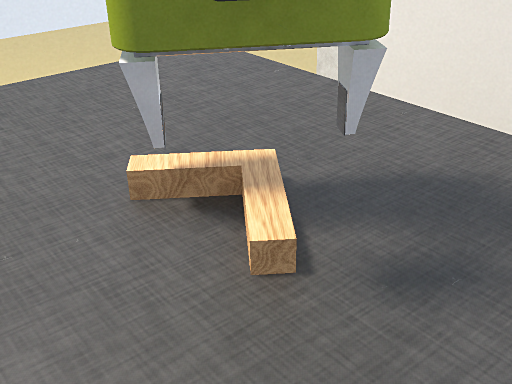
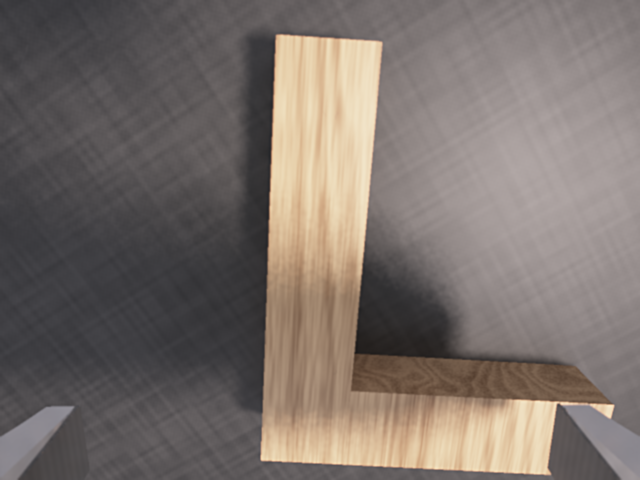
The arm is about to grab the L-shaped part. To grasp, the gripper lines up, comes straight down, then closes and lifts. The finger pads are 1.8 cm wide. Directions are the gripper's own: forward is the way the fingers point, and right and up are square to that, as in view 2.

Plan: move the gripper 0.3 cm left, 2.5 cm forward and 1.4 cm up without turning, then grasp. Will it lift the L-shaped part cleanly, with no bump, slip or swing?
Yes

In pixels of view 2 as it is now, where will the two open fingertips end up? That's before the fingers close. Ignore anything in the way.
(109, 334) and (506, 333)
